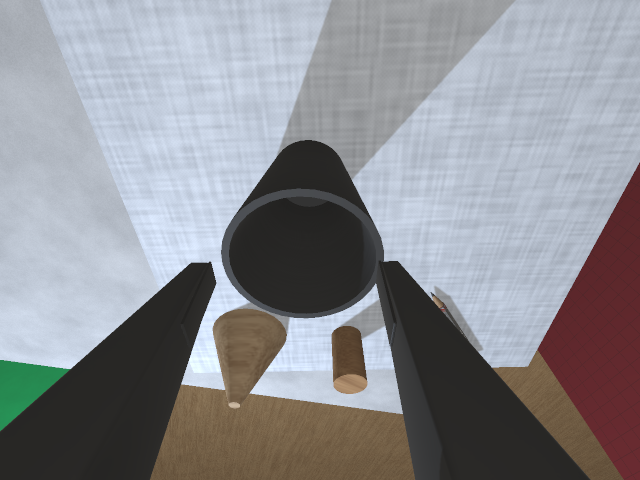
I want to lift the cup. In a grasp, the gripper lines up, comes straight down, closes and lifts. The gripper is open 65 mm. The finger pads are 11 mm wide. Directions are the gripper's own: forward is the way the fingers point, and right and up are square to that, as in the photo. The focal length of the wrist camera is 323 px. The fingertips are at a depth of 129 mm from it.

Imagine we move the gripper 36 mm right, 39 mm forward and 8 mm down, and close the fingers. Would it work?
Yes.
